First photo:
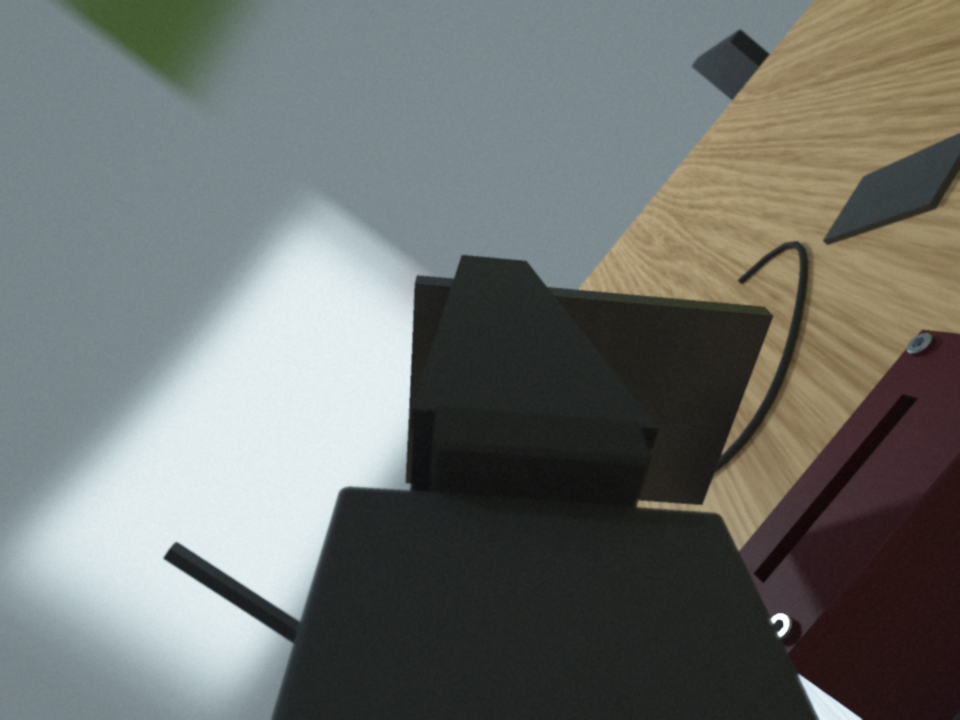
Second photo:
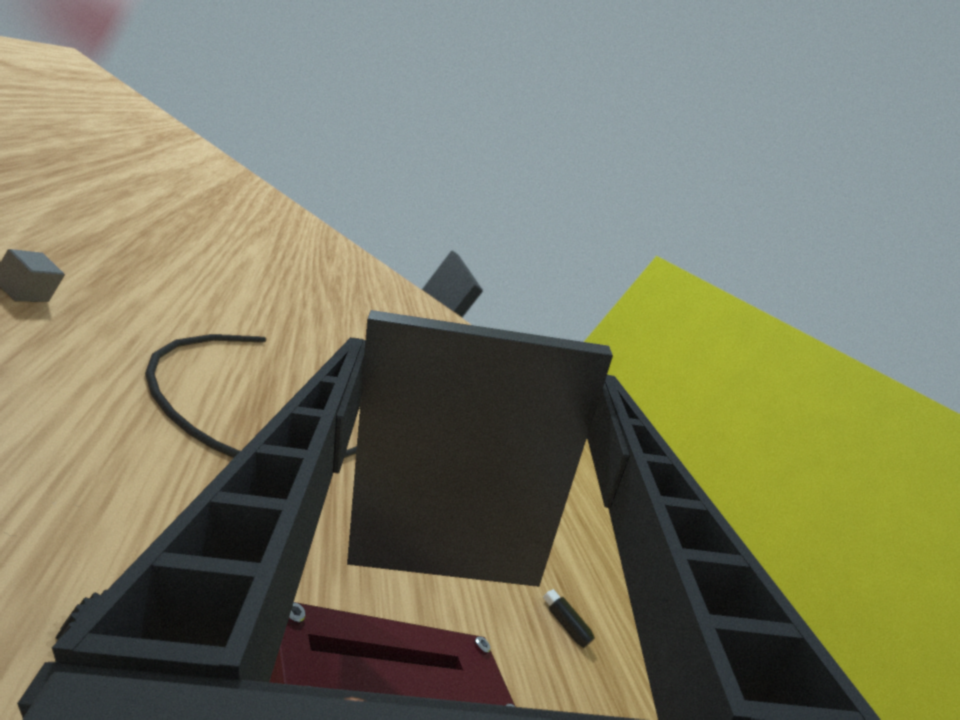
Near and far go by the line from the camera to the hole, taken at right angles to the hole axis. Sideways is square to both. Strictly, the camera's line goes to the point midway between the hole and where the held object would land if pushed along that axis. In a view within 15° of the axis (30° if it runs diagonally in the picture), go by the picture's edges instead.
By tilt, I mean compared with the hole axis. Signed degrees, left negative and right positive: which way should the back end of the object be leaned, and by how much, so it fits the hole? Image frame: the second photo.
+20°
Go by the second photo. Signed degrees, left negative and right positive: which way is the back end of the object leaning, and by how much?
-20°
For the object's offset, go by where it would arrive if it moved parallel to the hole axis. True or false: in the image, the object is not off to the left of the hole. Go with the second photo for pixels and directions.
False
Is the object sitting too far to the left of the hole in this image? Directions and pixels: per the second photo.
Yes
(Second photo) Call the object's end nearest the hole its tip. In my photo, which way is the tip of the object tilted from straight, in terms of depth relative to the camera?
Away from the camera
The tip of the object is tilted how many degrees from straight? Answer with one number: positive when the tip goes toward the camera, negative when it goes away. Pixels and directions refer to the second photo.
-25°
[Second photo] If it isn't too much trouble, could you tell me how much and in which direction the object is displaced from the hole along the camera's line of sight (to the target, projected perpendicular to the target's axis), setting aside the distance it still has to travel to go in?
4.4 mm away from the camera
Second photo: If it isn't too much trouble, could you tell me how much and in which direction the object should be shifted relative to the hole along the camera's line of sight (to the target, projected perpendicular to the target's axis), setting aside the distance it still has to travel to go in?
4.4 mm toward the camera
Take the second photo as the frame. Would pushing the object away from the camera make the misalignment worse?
Yes
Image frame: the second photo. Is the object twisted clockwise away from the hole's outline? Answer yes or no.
Yes
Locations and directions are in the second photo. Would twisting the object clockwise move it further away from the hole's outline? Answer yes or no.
Yes
